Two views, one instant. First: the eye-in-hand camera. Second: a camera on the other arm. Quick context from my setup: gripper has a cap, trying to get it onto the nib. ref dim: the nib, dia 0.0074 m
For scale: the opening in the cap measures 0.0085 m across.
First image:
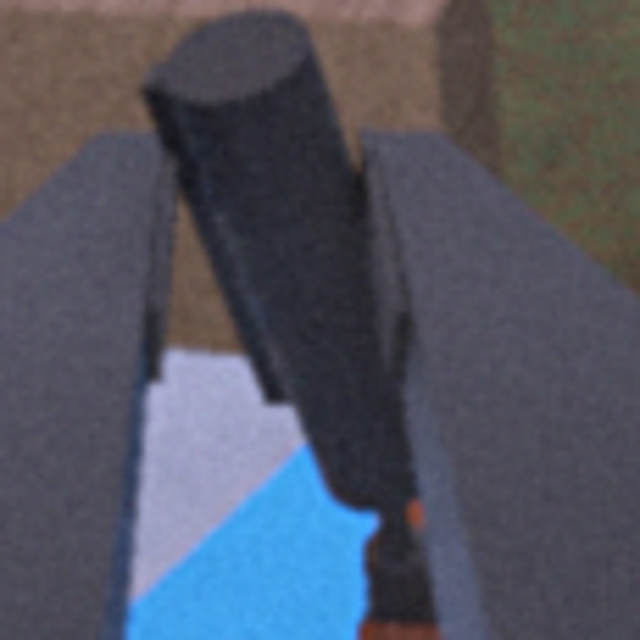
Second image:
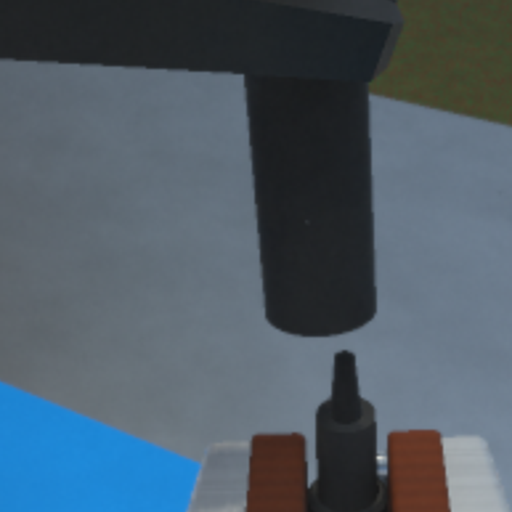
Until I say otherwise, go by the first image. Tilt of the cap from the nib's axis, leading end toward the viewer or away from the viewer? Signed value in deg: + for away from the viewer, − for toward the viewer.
-0.4
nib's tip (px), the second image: (344, 356)
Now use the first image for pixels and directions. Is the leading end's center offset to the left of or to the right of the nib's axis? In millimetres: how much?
0 mm
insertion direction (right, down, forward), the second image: [0.00, 0.75, 0.66]
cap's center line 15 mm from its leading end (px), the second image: (312, 173)
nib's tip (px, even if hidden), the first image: (391, 491)
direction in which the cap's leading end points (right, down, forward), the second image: [0.04, 0.85, 0.52]
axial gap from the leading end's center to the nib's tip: 6 mm
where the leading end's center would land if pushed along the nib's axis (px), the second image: (322, 358)
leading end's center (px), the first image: (385, 467)
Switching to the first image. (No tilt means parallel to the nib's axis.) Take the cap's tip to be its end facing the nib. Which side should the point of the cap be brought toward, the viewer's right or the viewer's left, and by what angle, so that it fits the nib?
The viewer's left, 9.8°
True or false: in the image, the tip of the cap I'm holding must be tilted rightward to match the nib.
False
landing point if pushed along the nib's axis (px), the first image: (390, 510)
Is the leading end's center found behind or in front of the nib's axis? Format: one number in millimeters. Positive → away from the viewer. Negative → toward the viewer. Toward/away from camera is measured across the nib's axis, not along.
-2
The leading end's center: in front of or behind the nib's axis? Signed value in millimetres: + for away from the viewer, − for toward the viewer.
-2
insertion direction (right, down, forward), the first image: [0.11, 0.86, 0.50]
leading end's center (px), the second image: (321, 314)
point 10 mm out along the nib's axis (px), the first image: (383, 414)
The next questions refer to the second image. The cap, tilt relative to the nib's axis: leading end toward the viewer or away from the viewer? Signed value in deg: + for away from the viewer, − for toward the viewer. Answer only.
-9.7
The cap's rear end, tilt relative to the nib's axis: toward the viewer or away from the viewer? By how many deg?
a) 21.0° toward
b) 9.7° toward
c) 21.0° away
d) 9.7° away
d
